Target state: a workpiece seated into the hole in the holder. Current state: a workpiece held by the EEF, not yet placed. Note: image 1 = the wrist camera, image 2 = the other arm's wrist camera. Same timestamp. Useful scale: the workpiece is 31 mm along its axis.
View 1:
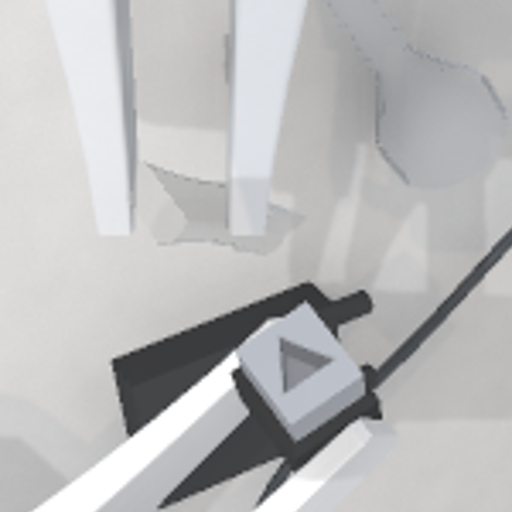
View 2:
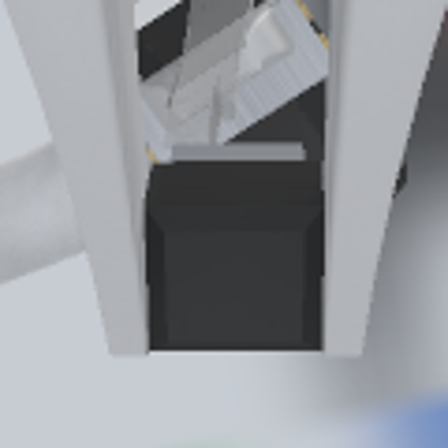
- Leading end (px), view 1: x=278, y=223
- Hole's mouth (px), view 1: x=298, y=362
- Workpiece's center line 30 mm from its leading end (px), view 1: x=157, y=203
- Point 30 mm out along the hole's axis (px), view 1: x=276, y=272
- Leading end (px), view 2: x=194, y=147
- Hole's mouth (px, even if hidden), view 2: x=238, y=196
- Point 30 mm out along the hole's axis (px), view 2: x=241, y=112
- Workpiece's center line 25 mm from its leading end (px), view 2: x=218, y=19
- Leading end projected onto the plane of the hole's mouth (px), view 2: x=183, y=232
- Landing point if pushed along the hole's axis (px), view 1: x=298, y=313
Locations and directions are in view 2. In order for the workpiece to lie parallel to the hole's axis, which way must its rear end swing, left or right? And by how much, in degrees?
Left, 3.4°
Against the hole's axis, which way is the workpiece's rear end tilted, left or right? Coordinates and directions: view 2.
Right
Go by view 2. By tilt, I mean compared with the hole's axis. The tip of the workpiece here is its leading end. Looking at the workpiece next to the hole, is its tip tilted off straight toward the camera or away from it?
Its tip is tilted off away from the camera.
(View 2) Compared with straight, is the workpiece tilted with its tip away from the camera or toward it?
It's tilted with its tip away from the camera.
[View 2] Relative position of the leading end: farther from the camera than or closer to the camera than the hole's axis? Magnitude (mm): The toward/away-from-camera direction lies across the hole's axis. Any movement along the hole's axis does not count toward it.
Farther, 4.8 mm
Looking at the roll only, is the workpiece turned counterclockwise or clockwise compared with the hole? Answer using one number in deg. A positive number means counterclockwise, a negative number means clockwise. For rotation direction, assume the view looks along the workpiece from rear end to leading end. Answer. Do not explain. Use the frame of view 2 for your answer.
-1.9
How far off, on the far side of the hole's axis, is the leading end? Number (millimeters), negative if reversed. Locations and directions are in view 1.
7.2
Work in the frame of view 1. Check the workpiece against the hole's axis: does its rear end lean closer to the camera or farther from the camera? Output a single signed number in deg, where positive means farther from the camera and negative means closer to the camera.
-17.4
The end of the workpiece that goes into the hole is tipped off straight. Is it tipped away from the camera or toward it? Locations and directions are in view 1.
away
